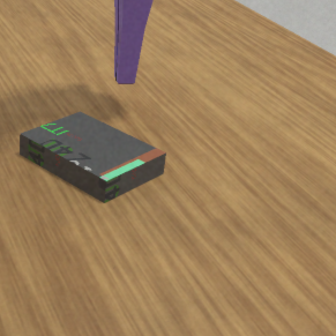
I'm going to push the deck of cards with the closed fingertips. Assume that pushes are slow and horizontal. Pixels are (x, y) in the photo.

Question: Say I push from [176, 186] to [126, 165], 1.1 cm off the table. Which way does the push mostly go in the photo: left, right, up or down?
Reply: left

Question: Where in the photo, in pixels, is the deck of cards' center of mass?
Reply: [91, 153]

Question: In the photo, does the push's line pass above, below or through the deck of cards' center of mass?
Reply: Through it

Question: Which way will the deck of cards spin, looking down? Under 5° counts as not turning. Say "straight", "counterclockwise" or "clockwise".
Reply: straight
